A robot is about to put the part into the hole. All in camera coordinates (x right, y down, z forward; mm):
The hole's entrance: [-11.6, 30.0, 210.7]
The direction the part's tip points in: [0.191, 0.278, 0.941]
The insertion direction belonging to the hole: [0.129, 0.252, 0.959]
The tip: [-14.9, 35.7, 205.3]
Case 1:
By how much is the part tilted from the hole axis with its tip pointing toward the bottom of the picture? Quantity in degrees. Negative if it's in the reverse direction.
+1.7
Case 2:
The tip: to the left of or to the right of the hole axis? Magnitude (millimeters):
2.8 mm left
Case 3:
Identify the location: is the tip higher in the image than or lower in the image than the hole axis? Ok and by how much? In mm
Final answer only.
6.8 mm lower
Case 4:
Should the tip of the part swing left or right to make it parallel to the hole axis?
left
